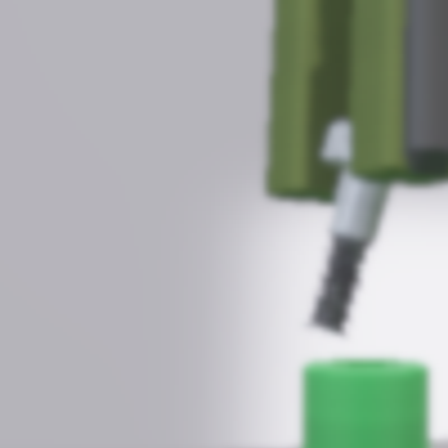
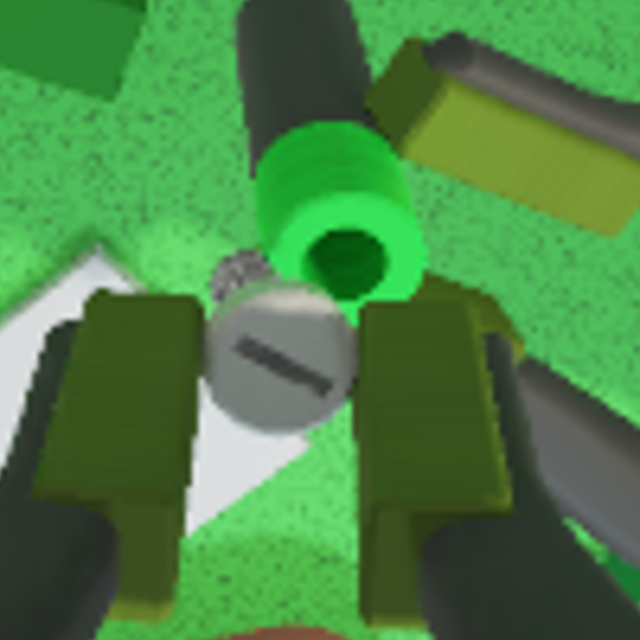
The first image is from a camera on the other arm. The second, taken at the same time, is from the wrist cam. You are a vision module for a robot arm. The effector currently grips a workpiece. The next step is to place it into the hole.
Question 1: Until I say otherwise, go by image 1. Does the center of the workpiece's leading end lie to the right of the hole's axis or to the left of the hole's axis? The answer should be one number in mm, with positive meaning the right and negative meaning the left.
-3.8
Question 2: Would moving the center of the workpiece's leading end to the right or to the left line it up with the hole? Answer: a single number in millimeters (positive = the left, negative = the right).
-3.8
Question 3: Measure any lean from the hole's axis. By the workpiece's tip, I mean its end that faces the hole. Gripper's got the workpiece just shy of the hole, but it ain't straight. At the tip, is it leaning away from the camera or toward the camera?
Toward
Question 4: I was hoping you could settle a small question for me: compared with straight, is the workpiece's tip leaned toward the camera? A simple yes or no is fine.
Yes
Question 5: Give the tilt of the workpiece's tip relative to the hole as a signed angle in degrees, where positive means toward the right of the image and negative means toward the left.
-15°
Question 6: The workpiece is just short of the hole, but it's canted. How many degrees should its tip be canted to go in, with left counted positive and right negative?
-15°
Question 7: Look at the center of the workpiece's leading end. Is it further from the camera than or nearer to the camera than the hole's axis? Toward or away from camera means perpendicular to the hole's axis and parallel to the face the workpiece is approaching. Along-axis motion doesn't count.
Further
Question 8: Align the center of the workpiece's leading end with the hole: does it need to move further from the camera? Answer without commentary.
No
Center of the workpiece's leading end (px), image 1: [325, 332]
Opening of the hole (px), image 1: [366, 362]
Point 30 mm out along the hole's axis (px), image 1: [368, 32]
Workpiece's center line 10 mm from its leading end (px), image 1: [353, 232]
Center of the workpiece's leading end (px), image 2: [243, 282]
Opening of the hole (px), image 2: [344, 265]
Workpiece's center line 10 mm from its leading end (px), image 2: [262, 322]
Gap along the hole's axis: 2.1 mm
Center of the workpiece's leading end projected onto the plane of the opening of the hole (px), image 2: [242, 267]
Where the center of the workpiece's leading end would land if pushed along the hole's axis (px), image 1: [325, 355]
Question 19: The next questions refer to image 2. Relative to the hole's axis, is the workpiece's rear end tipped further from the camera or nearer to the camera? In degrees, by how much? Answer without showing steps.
14 degrees nearer
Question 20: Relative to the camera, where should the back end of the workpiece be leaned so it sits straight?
Away from the camera
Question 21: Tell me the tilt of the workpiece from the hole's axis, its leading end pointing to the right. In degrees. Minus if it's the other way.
-6
